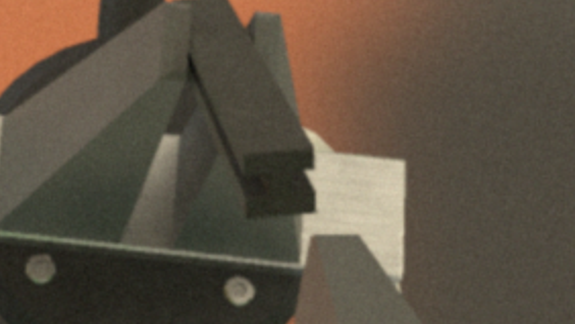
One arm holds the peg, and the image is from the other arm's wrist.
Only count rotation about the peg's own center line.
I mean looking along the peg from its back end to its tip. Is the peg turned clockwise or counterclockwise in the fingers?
clockwise
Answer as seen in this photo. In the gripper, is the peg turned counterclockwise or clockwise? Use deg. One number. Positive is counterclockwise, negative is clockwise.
12
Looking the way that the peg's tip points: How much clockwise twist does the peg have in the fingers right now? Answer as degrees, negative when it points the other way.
12
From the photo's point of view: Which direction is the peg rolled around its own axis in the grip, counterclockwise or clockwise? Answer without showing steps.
counterclockwise
